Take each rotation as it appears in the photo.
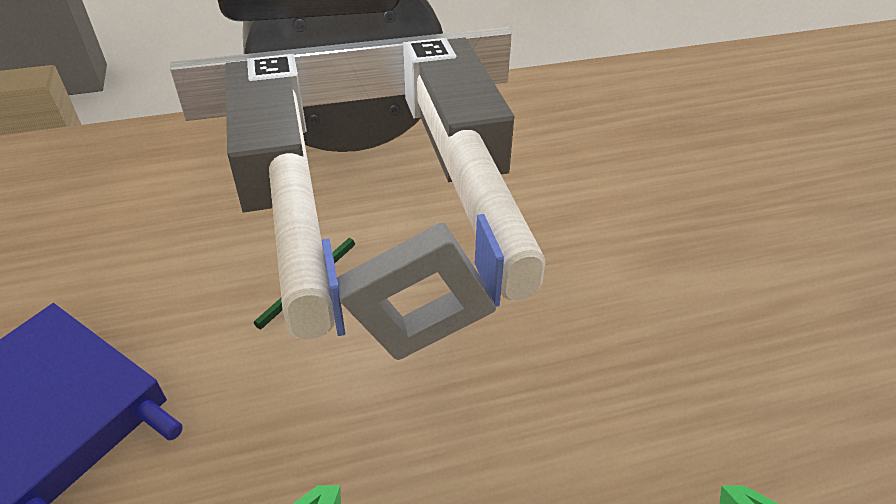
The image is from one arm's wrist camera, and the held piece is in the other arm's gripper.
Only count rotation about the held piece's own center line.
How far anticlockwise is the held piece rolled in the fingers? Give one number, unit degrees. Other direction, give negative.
25

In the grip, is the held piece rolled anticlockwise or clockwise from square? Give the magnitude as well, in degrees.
25° anticlockwise
